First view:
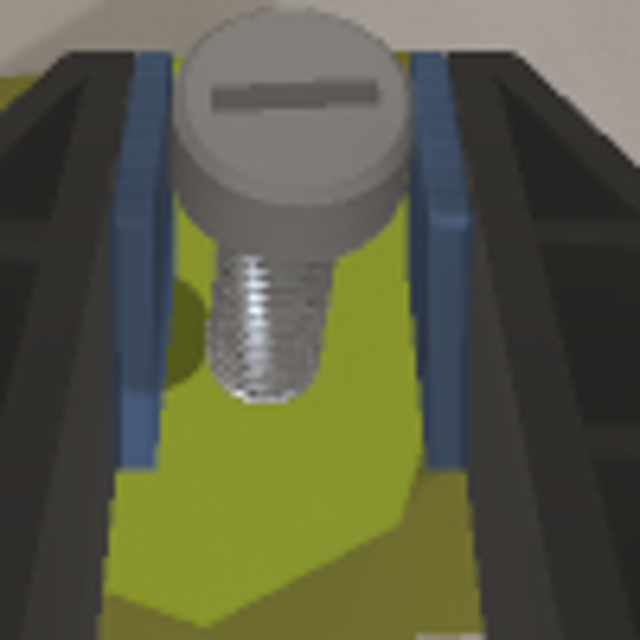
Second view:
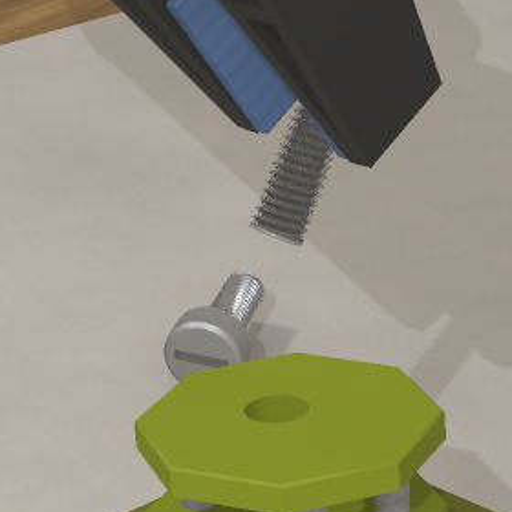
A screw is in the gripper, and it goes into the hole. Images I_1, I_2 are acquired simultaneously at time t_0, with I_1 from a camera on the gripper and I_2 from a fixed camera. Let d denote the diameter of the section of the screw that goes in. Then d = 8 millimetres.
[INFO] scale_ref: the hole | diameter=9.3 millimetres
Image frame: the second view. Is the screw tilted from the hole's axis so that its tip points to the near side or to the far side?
near side
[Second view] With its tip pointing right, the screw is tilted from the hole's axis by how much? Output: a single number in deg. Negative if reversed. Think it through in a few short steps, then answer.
Tip at [275, 236]
10 mm back along its center line: [301, 166]
If it were straight, that would be at [271, 165]
The difference has a component of 30.6 px right
At about 7.49 px/mm, that's 30.6 / 7.49 = 4.1 mm
Its back end leans asin(4.1 / 10) = 24° that way, so its tip points left
Final answer: -24
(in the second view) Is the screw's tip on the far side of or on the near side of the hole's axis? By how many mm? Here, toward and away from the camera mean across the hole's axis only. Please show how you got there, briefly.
Tip at [275, 236], hole at [276, 408]
Gap along the axis ≈ 29.8 mm
Pushed straight in, it lands at [288, 434]
Its miss has a component of 26.4 px to the near side
Scale that way ≈ 3.03 px/mm
Offset = 26.4 / 3.03 = 8.7 mm
Final answer: near side, 8.7 mm
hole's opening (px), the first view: [153, 331]
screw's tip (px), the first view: [263, 356]
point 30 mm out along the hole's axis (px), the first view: [149, 295]
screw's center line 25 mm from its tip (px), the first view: [291, 130]
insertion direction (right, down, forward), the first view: [-0.04, 0.33, 0.94]
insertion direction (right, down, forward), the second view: [0.03, 0.87, 0.48]
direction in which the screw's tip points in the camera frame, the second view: [-0.36, 0.92, 0.18]
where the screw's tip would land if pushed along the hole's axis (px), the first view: [251, 383]
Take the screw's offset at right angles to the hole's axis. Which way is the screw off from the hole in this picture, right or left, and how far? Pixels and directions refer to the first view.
Right, 7.9 mm
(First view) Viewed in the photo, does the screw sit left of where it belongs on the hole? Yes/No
No
